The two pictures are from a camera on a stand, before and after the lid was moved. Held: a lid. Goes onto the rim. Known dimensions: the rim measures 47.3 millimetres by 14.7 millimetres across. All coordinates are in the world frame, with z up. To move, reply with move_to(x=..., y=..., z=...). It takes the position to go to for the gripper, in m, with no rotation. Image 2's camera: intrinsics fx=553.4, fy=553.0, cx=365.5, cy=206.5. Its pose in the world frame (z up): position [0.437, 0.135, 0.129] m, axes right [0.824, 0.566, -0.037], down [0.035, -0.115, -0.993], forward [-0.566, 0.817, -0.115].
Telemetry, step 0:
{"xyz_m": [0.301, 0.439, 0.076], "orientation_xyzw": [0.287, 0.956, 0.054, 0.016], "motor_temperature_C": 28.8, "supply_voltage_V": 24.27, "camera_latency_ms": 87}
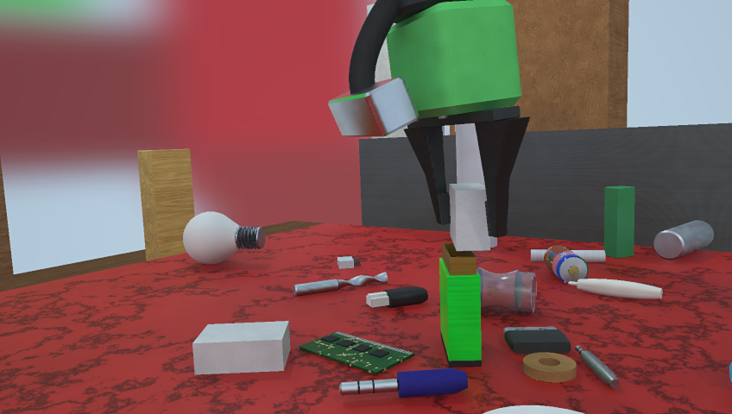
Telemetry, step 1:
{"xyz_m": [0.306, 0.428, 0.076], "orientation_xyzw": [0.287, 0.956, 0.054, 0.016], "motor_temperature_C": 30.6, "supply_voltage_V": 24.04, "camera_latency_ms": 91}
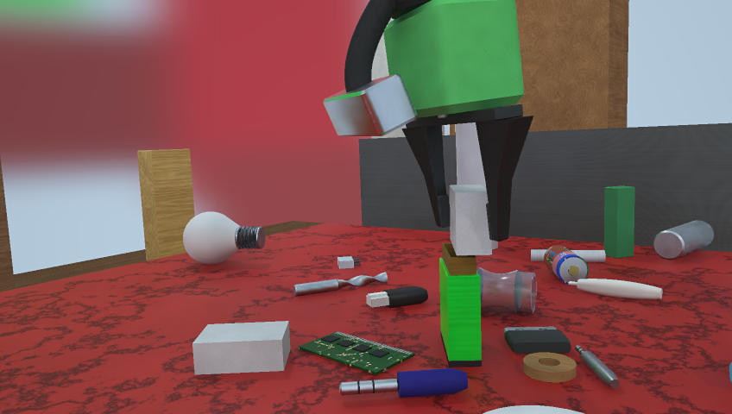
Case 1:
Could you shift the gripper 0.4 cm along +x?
move_to(x=0.310, y=0.428, z=0.076)
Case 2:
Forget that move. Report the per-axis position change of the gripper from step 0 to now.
[0.005, -0.011, 0.000]
